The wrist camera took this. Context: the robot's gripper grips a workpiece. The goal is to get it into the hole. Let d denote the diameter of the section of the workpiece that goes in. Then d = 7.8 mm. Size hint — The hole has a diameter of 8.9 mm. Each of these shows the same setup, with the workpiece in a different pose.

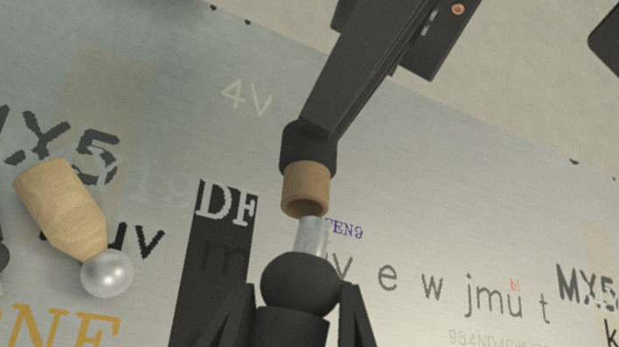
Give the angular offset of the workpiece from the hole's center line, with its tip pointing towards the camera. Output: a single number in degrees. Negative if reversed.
12.9
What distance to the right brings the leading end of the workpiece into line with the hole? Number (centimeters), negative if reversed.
-0.29
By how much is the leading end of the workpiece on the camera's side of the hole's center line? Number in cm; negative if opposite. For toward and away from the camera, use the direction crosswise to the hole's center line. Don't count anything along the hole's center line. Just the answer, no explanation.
0.04
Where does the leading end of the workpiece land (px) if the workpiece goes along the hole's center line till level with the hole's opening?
(316, 208)
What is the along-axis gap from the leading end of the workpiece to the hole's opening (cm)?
0.36 cm

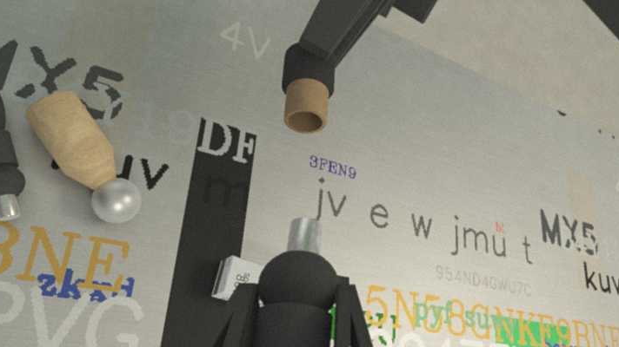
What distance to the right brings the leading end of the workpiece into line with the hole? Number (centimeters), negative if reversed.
-0.20
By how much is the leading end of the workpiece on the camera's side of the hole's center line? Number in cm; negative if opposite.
-0.08
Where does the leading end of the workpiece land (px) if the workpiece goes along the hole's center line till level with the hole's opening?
(312, 124)
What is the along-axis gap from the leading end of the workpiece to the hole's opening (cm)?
2.95 cm

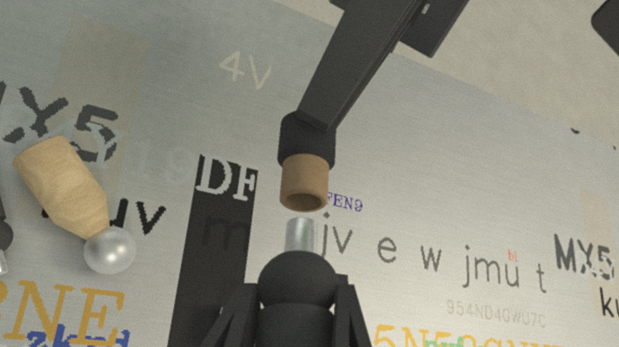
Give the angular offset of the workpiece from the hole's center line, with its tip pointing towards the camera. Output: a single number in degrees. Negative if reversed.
0.0
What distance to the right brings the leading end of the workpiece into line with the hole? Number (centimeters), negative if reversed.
-0.02
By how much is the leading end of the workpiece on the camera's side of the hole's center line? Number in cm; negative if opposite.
-0.19
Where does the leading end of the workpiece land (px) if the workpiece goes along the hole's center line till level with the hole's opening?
(303, 206)
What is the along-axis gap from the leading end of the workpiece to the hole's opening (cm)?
0.49 cm

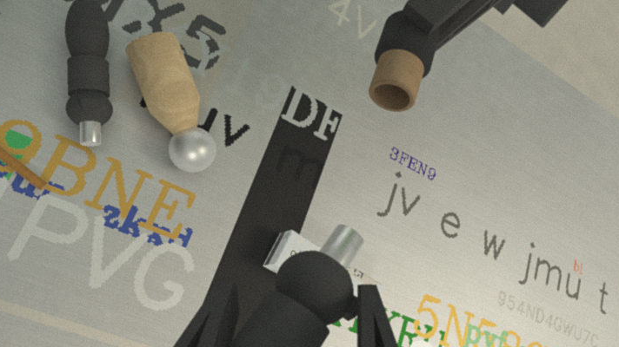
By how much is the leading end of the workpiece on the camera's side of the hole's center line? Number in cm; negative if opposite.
-1.60
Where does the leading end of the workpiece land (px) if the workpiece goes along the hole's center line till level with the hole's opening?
(381, 134)
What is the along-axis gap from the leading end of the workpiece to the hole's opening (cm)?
2.97 cm

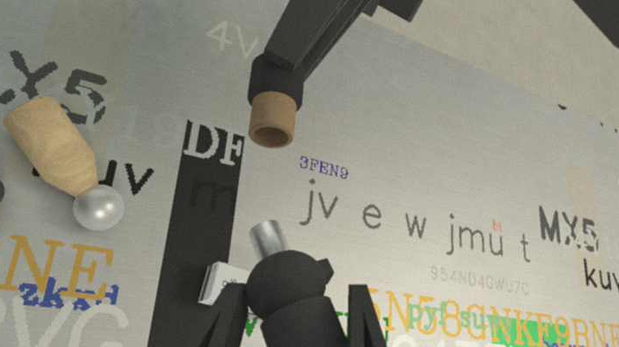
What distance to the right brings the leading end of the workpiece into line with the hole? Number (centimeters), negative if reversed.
-0.07
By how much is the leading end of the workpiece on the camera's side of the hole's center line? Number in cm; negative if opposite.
-0.20
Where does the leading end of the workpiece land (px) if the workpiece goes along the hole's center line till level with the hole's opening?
(273, 141)
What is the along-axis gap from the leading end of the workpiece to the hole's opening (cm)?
2.44 cm

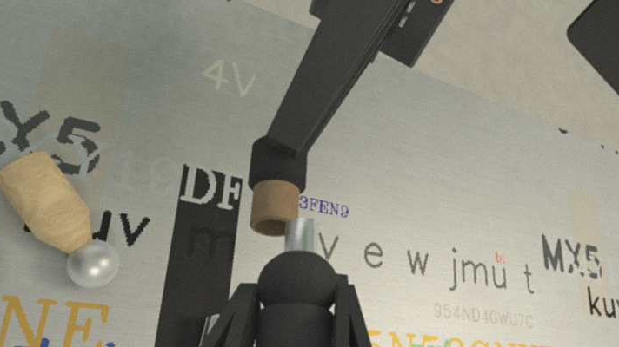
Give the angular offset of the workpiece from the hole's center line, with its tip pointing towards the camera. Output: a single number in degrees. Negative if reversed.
-0.6
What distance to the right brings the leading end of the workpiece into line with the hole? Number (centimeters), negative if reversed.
-0.68
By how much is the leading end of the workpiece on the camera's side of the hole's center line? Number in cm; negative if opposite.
0.33
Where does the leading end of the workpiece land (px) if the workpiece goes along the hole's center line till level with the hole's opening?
(302, 223)
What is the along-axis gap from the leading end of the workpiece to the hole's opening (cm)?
0.02 cm

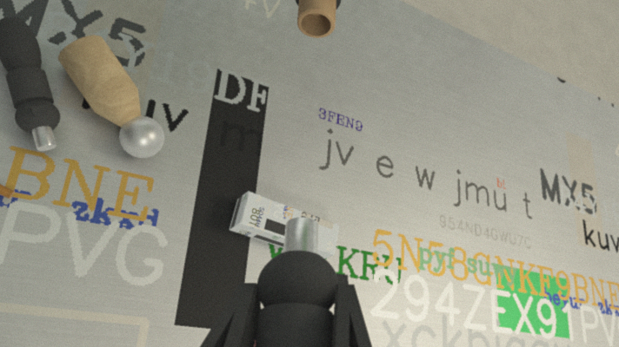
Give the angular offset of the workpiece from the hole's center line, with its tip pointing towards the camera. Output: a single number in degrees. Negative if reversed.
0.0
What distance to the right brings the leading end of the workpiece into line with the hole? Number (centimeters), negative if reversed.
0.00
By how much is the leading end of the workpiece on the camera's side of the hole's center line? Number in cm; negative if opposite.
0.00
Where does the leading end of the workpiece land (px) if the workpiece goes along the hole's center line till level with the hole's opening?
(316, 24)
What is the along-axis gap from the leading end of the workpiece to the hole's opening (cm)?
6.65 cm

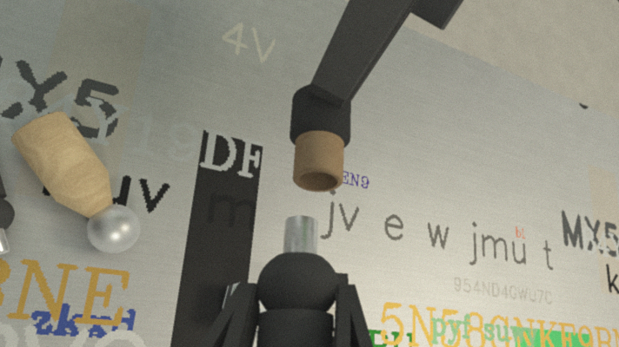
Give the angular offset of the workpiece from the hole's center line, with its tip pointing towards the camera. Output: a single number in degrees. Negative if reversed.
4.2
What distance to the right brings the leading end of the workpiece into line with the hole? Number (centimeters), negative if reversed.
0.32
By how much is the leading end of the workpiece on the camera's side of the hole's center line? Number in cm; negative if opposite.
-0.77
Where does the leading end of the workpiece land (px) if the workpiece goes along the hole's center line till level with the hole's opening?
(303, 196)
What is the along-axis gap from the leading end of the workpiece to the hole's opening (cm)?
0.65 cm
